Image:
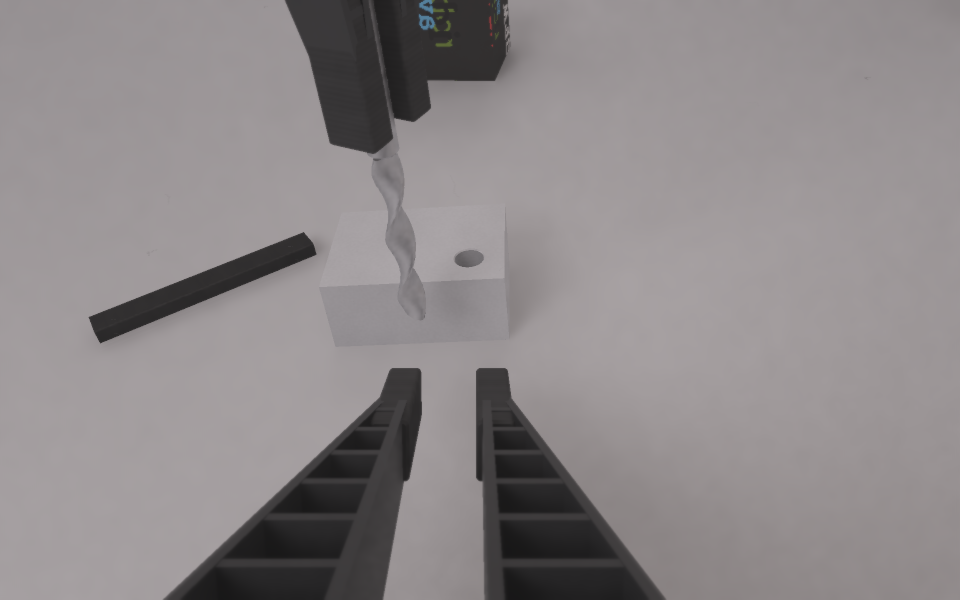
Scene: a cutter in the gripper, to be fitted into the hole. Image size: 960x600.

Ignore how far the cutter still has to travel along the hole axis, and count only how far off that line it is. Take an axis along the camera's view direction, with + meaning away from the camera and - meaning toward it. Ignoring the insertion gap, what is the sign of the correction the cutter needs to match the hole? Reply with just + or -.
+

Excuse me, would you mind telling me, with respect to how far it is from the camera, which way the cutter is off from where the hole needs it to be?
Too near the camera

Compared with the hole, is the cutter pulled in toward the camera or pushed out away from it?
Pulled in

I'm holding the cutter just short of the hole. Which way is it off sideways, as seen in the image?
Left.

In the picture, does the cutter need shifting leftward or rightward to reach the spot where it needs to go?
It needs shifting rightward.
